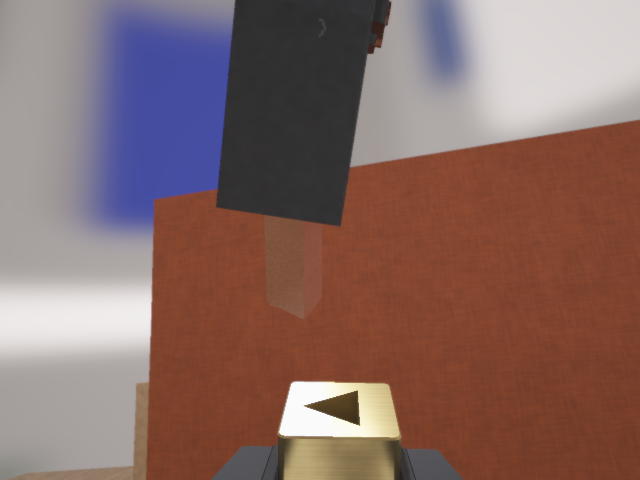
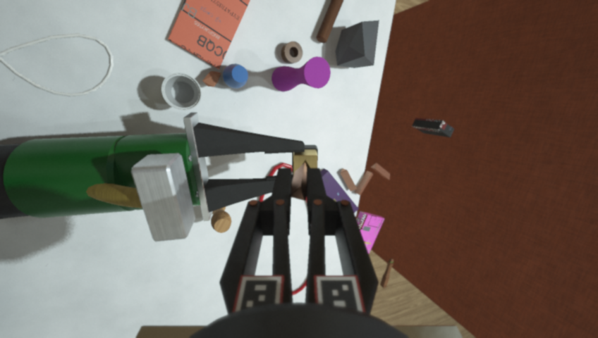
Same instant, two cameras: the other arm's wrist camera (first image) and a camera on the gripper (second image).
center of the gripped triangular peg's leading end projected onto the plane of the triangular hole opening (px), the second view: (302, 158)

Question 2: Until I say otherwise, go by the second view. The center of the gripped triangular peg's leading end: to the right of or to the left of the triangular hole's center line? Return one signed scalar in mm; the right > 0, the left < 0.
-2

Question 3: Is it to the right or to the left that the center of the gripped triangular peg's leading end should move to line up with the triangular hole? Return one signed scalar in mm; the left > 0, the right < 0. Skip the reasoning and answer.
-2
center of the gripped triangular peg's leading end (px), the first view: (298, 308)
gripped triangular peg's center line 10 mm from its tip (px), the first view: (297, 263)
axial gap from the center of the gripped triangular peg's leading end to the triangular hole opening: 23 mm
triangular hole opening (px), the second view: (305, 168)
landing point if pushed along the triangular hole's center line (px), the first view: (298, 412)
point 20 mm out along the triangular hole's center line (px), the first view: (341, 320)
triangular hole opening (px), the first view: (339, 406)

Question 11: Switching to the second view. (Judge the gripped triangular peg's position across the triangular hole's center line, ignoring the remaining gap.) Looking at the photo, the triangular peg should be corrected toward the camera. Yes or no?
No

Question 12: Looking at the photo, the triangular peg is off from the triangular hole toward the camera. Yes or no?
Yes
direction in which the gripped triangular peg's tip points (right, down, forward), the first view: [-0.01, 0.97, 0.23]
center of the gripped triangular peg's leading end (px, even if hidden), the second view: (302, 169)
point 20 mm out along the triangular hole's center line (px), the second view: (305, 177)
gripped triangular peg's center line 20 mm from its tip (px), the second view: (300, 180)

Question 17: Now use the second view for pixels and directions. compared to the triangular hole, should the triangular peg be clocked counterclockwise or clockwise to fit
counterclockwise

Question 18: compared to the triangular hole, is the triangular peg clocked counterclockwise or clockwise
clockwise

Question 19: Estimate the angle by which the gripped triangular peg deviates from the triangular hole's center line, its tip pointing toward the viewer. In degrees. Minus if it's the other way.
-1
